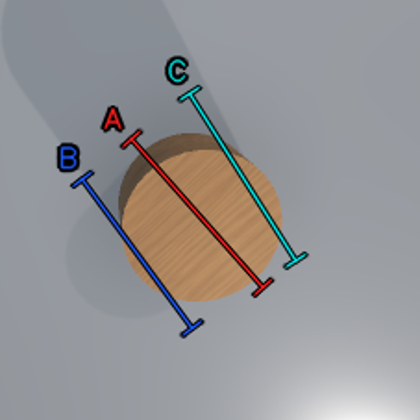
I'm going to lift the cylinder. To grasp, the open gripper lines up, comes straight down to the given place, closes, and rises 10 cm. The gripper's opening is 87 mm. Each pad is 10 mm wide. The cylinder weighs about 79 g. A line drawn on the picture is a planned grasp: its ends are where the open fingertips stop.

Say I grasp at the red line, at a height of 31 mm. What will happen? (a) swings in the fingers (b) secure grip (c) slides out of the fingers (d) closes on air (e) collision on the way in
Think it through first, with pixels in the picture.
Open fingertips: (131, 139) and (262, 287)
Way in: clear.
The fingers overlap it by 9 mm from their tips.
Width at the pads: 63 mm
Once gripped, the pads press on it head-on.
Weight: about 79 g
Center of mass: (193, 214), 3 mm horizontally from the middle of where it's gripped
The pads can hold that.
Answer: b
